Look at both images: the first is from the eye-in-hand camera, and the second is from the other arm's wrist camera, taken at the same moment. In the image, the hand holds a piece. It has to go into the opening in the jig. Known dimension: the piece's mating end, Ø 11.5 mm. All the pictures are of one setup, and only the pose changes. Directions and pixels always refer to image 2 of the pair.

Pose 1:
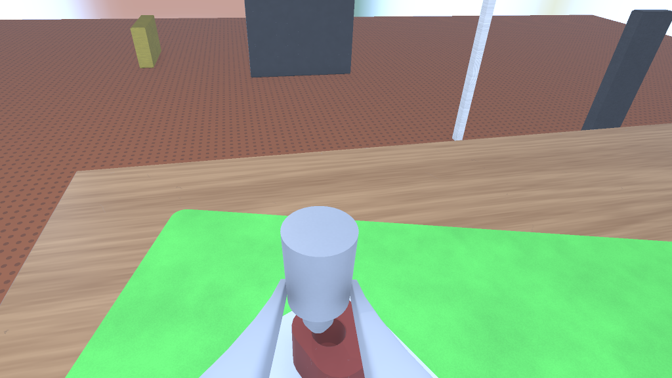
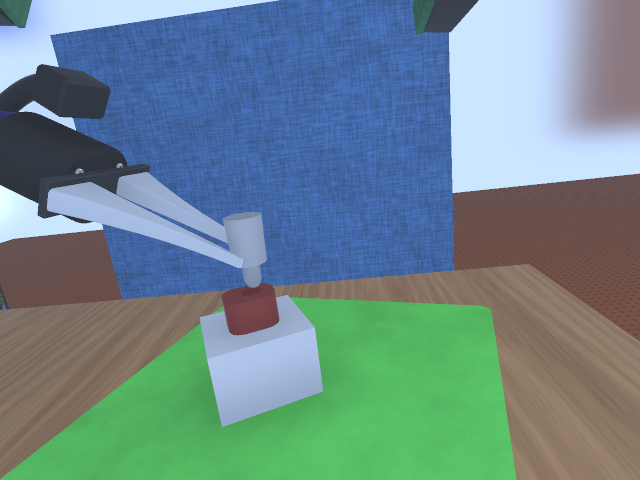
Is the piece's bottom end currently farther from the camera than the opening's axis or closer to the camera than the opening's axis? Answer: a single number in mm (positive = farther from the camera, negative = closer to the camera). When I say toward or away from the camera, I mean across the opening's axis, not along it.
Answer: 3
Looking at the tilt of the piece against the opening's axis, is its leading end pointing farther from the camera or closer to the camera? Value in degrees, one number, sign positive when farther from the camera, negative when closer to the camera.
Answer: 0
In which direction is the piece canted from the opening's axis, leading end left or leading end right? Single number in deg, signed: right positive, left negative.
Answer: 0
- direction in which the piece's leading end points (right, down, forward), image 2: [0.12, 0.96, 0.26]

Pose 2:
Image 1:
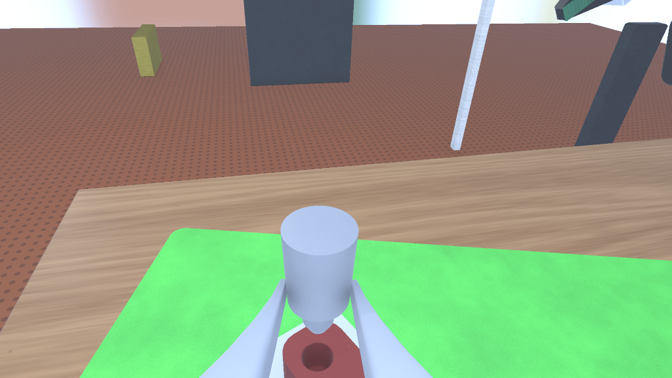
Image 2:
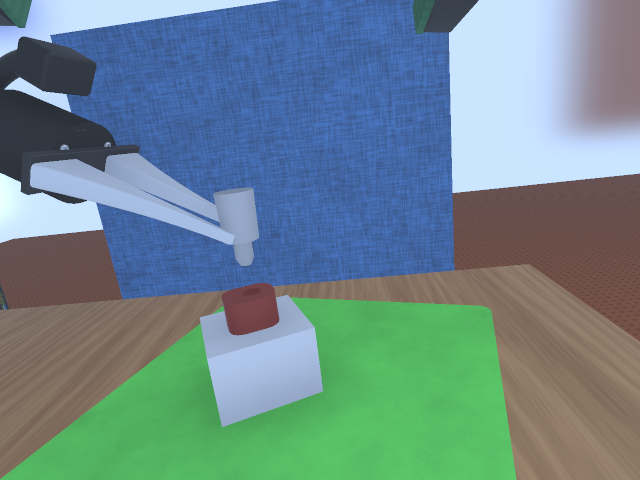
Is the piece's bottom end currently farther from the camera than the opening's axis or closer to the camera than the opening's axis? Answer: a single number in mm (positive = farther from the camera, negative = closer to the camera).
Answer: 0
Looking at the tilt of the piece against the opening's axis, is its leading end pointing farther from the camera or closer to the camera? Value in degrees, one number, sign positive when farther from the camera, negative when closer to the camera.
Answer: 0
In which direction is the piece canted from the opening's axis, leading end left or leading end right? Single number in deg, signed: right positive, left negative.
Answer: 0
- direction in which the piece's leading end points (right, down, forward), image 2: [0.12, 0.96, 0.26]

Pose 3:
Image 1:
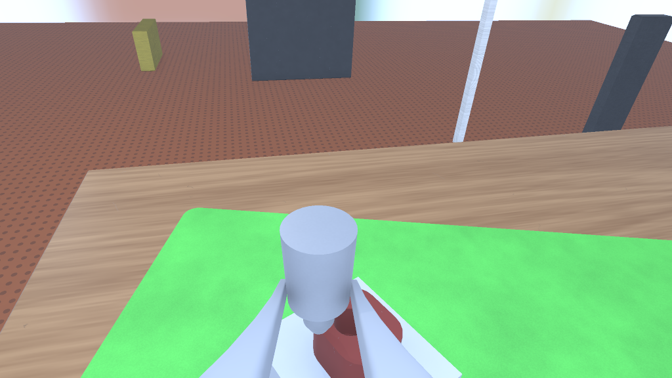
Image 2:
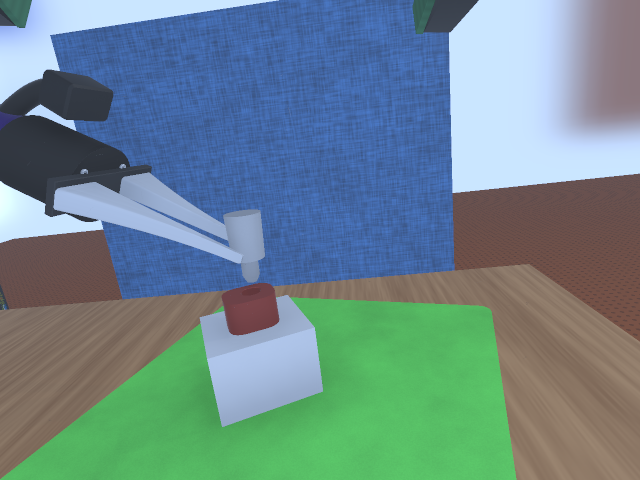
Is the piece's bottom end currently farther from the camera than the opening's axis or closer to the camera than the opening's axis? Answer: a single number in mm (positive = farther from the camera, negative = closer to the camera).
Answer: 13
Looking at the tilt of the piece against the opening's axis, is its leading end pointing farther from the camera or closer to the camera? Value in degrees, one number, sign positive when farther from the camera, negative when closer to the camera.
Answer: 0
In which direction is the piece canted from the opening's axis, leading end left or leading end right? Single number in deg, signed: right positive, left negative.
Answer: -1
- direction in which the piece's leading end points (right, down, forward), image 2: [0.10, 0.96, 0.25]

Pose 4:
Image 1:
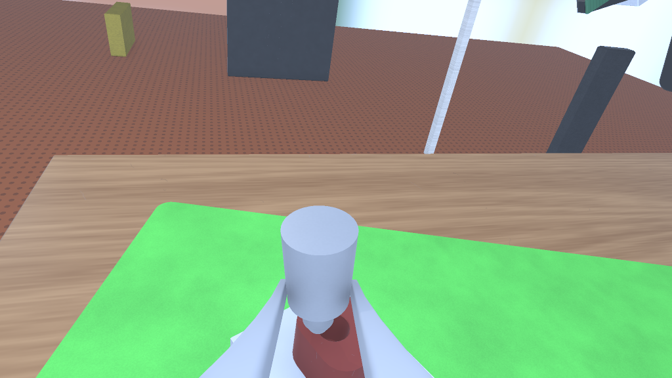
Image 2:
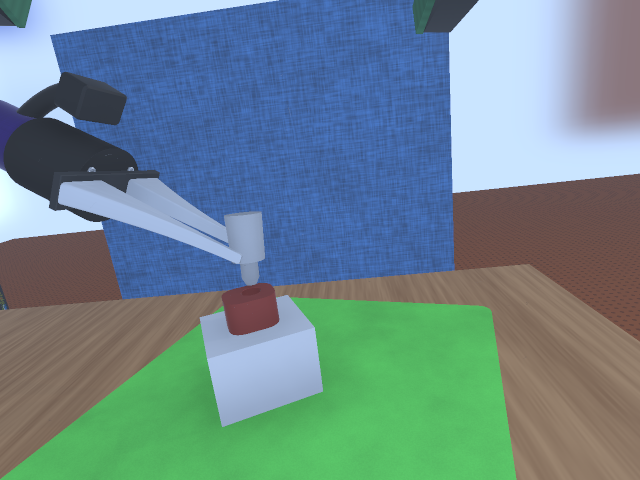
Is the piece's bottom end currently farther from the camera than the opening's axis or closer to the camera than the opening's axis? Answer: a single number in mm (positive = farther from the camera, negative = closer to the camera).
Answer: 7
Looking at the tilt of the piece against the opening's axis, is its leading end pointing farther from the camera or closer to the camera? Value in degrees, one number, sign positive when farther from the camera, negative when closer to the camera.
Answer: -5
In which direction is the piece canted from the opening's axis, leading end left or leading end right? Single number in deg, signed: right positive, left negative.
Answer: -3
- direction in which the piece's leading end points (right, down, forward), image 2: [0.09, 0.98, 0.17]
